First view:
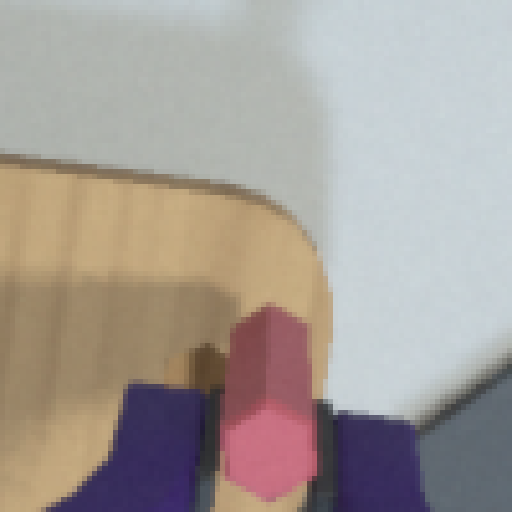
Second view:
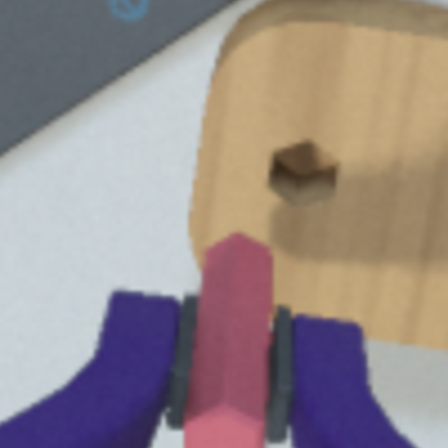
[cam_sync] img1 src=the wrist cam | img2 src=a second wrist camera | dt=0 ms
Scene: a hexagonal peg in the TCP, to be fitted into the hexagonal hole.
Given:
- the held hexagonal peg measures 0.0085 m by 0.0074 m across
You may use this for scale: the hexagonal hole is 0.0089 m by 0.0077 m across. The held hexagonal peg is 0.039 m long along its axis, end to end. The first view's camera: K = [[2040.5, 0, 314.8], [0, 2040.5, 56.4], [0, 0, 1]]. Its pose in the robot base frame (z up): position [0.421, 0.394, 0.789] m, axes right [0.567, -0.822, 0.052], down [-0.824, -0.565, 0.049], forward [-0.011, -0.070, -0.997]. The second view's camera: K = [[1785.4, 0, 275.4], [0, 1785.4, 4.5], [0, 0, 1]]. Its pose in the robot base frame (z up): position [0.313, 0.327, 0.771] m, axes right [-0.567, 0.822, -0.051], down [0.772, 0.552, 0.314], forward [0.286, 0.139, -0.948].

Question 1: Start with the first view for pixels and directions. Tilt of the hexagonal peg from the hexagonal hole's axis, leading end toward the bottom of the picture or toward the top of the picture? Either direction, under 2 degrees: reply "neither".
neither
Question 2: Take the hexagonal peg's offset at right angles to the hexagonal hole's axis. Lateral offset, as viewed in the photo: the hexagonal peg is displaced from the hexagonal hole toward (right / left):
Right
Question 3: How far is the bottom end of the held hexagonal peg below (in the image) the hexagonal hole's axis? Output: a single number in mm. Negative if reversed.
-6
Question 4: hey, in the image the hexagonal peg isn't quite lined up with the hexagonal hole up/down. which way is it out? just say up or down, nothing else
up
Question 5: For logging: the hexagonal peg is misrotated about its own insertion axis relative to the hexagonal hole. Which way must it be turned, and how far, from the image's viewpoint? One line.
clockwise 10 degrees
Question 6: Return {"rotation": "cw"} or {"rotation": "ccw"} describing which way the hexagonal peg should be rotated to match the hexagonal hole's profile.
{"rotation": "cw"}
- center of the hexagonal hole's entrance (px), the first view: (202, 385)
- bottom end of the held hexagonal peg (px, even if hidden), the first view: (271, 345)
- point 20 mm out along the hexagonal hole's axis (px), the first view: (202, 431)
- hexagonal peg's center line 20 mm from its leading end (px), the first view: (270, 394)
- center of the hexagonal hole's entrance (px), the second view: (303, 175)
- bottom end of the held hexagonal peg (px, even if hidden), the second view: (239, 263)
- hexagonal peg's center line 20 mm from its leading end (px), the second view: (232, 349)
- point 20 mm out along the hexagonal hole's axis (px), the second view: (296, 252)
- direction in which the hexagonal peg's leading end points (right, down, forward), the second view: [0.02, -0.29, 0.96]
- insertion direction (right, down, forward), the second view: [0.05, -0.31, 0.95]
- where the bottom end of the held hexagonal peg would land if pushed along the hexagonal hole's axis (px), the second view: (245, 222)
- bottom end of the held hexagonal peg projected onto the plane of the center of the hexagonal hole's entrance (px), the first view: (268, 325)
